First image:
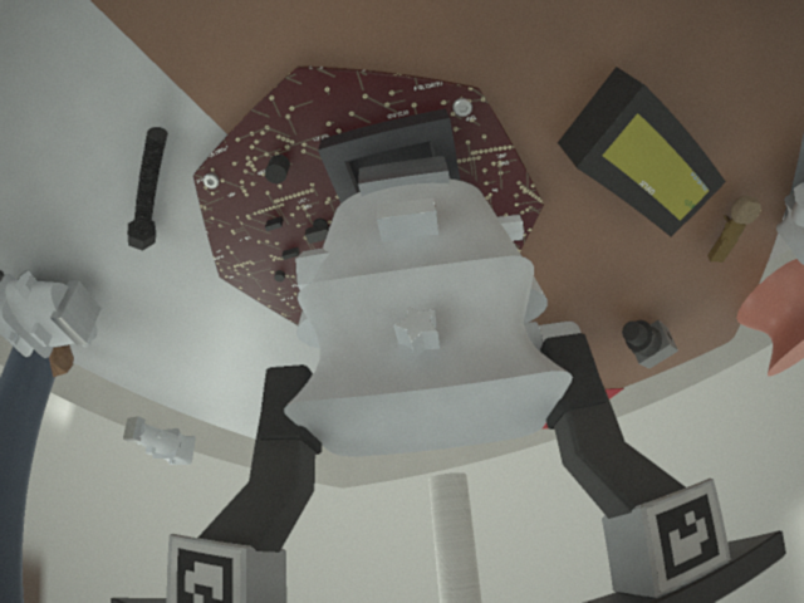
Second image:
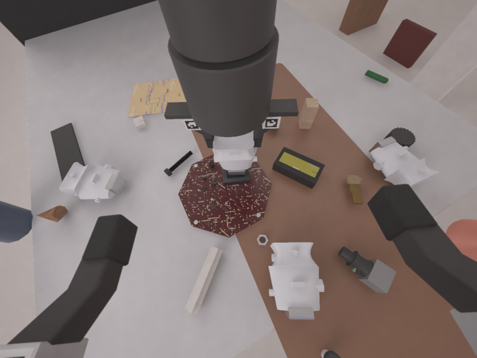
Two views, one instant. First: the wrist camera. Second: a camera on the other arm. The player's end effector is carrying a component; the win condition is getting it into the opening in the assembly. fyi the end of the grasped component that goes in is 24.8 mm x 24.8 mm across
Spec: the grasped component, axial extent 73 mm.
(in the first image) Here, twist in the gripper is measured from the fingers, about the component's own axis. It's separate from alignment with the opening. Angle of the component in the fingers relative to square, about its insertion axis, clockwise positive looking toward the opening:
-2°
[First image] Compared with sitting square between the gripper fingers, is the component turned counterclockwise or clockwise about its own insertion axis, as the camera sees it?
Counterclockwise
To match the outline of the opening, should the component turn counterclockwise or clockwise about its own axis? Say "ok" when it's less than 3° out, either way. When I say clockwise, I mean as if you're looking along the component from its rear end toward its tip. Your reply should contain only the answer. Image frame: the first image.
Counterclockwise
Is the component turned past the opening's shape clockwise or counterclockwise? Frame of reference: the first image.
clockwise
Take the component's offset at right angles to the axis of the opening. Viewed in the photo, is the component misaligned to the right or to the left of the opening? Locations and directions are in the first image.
Right
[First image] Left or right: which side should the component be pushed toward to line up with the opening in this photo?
left
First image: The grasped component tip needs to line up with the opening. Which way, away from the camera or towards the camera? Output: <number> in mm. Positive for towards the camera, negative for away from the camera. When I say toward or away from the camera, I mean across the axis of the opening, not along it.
-1
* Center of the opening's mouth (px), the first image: (398, 186)
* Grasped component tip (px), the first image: (406, 193)
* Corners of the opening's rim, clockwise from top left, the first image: (348, 163), (429, 144), (443, 208), (371, 223)
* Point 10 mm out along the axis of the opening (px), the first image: (399, 203)
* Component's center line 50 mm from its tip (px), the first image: (421, 325)
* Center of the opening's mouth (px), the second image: (235, 169)
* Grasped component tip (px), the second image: (236, 167)
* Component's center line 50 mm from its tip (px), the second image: (234, 148)
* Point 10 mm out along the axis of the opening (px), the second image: (234, 166)
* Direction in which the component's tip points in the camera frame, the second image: [0.05, 0.45, 0.89]
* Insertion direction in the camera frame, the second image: [0.05, 0.45, 0.89]
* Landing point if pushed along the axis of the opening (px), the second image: (236, 169)
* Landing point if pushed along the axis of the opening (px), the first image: (405, 184)
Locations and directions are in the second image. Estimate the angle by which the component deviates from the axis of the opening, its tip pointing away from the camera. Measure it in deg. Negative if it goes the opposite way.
0
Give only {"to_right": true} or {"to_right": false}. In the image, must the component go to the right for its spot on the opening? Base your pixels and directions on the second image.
{"to_right": false}
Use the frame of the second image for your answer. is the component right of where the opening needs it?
yes
